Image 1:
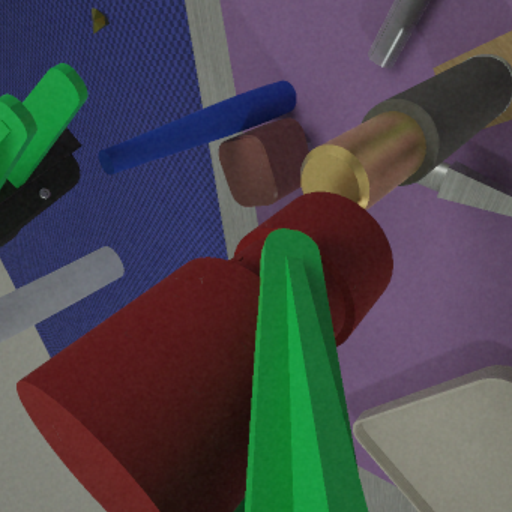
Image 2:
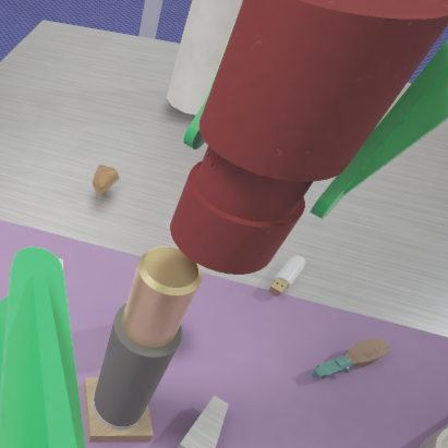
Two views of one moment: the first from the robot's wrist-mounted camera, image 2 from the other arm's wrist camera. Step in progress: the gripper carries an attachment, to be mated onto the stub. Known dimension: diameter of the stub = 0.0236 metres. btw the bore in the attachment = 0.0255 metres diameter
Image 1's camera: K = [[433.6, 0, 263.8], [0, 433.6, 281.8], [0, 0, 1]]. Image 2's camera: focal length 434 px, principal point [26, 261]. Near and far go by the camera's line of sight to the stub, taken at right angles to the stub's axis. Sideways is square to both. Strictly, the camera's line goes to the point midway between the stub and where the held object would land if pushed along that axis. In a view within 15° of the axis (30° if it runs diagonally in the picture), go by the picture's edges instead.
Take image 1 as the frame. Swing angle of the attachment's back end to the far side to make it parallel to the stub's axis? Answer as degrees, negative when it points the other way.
1
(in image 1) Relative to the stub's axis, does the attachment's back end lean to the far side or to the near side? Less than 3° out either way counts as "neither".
neither
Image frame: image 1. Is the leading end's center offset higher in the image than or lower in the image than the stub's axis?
Lower
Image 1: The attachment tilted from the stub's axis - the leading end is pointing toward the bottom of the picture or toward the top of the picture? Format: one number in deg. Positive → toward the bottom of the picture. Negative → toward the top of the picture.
-3
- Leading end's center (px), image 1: [332, 251]
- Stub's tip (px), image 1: [329, 187]
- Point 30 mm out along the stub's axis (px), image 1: [263, 230]
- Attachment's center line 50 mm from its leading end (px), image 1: [211, 368]
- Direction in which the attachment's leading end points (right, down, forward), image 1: [0.59, -0.52, 0.62]
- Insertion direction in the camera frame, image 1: [0.63, -0.48, 0.61]
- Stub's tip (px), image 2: [171, 266]
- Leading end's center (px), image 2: [220, 236]
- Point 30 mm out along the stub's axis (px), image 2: [194, 207]
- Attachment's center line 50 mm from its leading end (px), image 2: [288, 104]
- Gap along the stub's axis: 12.8 mm
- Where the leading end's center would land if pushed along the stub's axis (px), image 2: [209, 260]
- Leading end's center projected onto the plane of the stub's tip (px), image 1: [355, 232]
